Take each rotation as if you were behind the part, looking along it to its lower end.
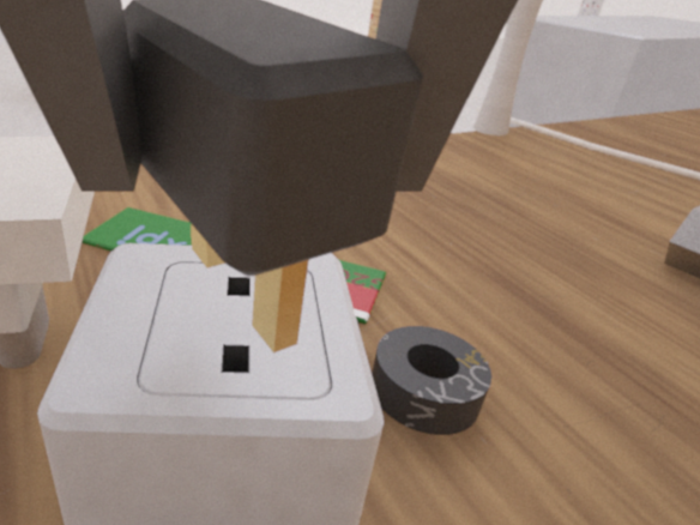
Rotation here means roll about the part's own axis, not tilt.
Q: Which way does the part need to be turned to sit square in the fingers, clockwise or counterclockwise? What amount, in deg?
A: clockwise, 29°
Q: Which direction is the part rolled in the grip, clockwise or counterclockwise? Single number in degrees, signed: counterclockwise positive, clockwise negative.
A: 29
